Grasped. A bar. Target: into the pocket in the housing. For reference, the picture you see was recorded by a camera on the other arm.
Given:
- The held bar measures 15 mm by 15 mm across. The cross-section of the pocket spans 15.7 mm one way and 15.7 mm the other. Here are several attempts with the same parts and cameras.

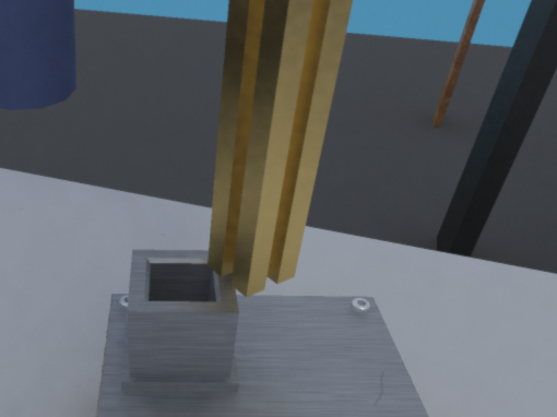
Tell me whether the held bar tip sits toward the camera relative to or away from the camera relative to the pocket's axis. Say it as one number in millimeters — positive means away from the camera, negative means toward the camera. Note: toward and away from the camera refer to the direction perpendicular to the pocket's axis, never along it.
5.2

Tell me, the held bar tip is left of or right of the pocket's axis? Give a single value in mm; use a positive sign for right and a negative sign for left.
16.3

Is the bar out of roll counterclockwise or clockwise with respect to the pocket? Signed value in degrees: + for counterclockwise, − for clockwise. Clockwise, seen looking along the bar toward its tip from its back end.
33
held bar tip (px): (250, 271)
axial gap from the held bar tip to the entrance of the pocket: 0.1 mm

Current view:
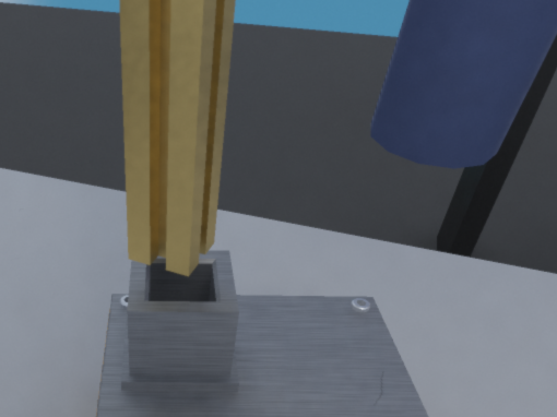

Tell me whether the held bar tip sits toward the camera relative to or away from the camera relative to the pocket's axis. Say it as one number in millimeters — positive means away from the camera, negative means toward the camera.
0.0

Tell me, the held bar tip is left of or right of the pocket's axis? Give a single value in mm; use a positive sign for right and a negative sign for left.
-2.5

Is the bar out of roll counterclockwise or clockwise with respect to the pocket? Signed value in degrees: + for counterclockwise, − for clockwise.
-26
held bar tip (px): (172, 250)
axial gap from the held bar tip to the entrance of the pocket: 7.9 mm

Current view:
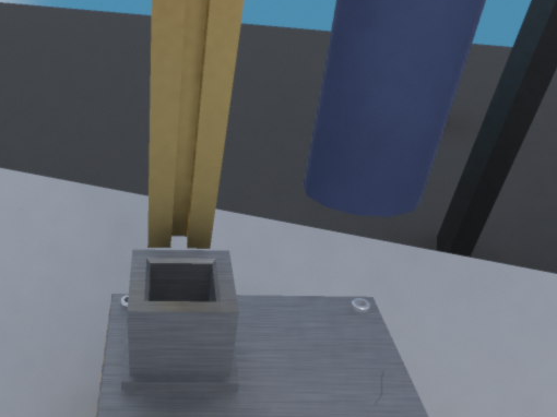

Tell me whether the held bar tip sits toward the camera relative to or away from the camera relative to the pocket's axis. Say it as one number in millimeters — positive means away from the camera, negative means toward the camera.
11.5

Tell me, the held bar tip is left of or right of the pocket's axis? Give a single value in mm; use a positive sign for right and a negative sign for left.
-1.4

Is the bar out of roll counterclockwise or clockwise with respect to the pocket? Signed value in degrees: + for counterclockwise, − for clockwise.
1
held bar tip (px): (178, 227)
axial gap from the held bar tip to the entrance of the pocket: 7.3 mm

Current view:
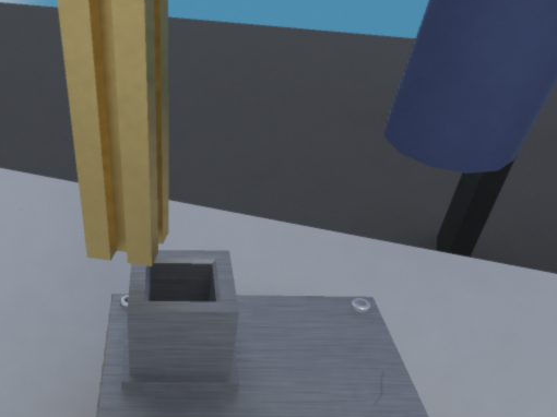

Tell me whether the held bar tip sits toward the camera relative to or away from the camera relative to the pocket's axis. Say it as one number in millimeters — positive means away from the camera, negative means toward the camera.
0.1

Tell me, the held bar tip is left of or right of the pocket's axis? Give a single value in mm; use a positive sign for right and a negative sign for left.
-12.4

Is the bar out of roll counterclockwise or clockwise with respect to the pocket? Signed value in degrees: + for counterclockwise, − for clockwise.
-15
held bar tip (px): (129, 244)
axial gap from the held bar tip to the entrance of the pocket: 9.6 mm

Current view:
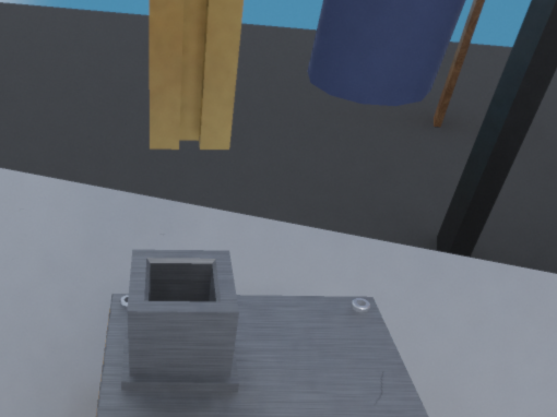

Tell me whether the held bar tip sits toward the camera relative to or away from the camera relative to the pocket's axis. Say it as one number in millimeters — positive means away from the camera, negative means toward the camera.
0.0

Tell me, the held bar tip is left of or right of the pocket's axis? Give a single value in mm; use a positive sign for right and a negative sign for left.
0.0

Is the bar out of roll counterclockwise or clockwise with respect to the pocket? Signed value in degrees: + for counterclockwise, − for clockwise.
0
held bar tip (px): (188, 133)
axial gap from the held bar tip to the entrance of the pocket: 35.6 mm

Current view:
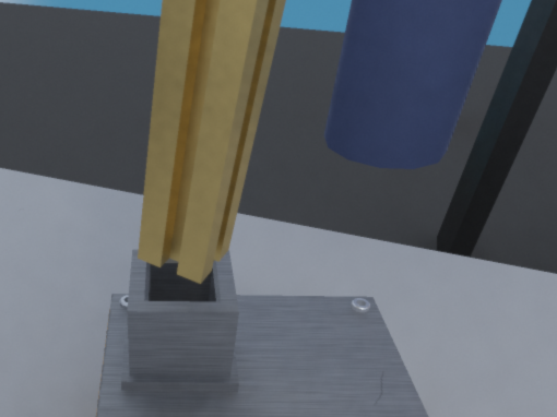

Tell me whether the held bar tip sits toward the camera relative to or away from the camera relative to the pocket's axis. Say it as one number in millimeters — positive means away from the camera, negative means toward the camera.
-6.3

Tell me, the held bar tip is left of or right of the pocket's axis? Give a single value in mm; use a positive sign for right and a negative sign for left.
0.3

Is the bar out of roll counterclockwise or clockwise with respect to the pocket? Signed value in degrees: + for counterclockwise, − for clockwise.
-28
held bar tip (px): (184, 254)
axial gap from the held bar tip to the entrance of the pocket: 11.3 mm

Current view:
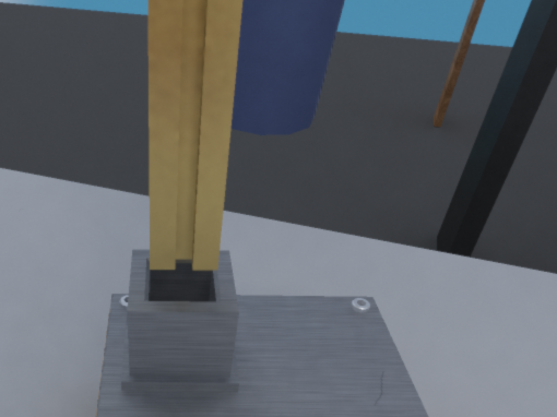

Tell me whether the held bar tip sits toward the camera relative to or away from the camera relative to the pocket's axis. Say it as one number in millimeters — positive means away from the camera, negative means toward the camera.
-0.2

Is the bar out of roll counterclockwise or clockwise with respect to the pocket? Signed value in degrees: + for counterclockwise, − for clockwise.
0
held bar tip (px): (183, 251)
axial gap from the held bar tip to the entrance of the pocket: 8.1 mm
